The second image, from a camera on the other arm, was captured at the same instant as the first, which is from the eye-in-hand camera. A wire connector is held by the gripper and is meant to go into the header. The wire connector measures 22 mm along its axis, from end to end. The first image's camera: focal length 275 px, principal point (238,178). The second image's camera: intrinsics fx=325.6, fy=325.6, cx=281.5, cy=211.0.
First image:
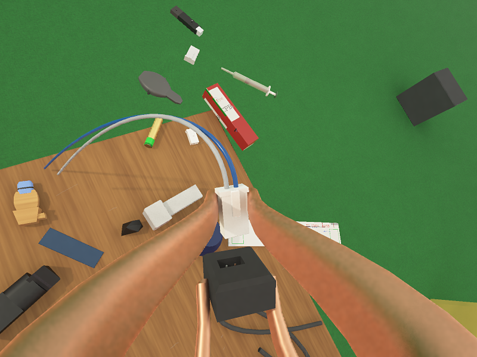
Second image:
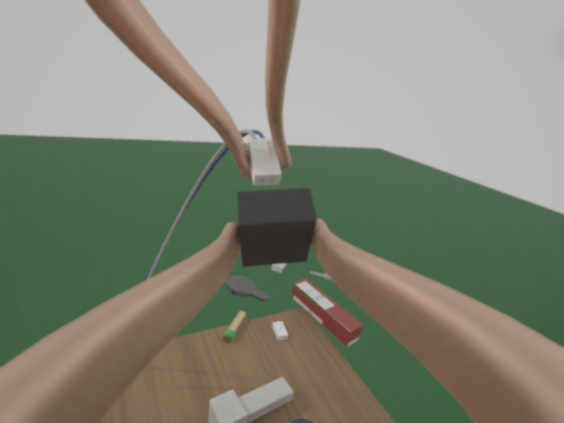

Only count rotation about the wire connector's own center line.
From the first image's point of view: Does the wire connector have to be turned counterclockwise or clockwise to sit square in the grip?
clockwise
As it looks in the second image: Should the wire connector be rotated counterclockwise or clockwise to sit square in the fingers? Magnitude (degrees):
counterclockwise, 19°
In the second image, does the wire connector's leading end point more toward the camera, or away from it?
toward
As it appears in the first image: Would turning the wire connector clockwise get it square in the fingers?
yes
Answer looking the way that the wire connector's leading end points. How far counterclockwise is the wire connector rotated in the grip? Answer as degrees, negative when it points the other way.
19
